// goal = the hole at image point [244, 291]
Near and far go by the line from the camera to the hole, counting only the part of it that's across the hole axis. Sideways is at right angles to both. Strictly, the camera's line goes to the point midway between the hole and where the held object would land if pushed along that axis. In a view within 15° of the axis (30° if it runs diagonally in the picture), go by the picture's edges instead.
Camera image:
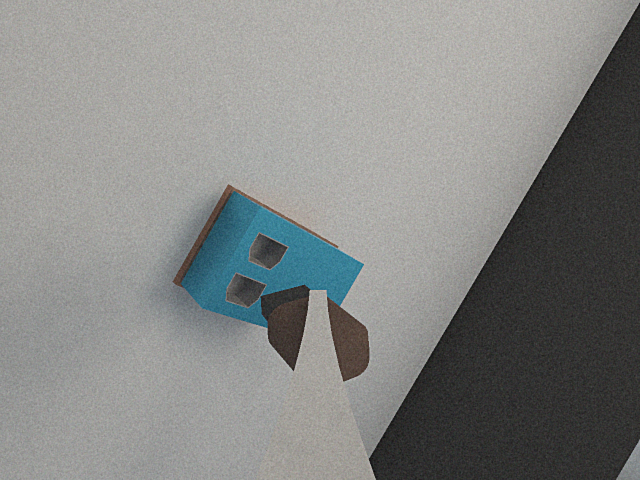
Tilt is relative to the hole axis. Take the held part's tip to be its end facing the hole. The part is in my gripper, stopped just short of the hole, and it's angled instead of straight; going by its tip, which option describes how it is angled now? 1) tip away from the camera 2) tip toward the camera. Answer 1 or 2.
1

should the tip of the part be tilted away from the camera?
no

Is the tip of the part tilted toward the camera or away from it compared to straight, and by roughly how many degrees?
Away from the camera, 7°

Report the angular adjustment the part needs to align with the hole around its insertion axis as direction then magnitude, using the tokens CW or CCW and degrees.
CW 35

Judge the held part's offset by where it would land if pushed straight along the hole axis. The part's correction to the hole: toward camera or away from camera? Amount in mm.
Away from camera, 14.2 mm.

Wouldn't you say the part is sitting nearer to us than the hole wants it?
Yes

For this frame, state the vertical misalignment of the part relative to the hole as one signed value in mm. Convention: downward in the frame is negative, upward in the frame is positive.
+6.1 mm

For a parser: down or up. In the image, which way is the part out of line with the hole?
up

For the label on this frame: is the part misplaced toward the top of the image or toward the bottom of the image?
Top
